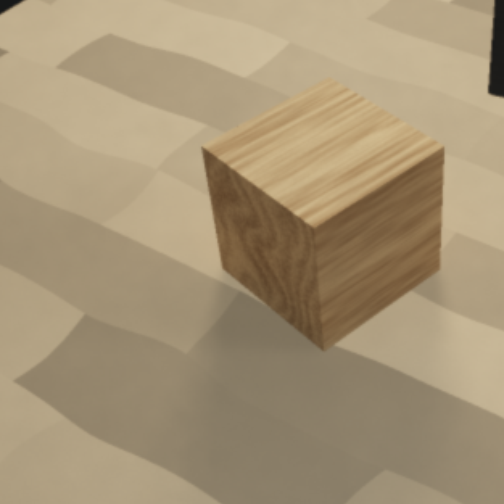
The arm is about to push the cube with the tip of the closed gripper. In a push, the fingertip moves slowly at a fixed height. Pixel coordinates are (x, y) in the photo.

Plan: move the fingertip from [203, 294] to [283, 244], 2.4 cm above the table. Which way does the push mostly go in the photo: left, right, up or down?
right

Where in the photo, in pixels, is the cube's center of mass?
[326, 210]

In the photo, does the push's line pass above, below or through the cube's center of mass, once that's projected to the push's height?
Through it

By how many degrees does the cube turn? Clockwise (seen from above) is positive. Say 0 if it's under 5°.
0
